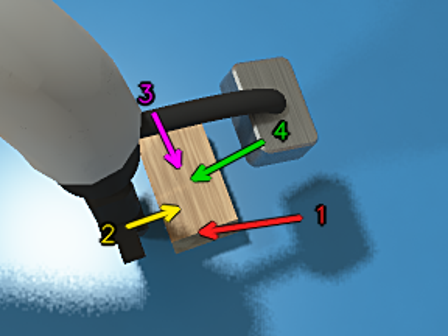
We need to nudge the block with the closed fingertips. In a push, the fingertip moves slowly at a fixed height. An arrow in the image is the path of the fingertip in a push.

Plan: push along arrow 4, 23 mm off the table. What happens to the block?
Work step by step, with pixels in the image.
The push goes from (262, 142) to (194, 178).
In the image, it goes mostly left.
The center of mass is at (187, 185).
The push's line passes through the center of mass.
Pushing left, through the center of mass, slides it with almost no turn.
Answer: It slides along with almost no turn.
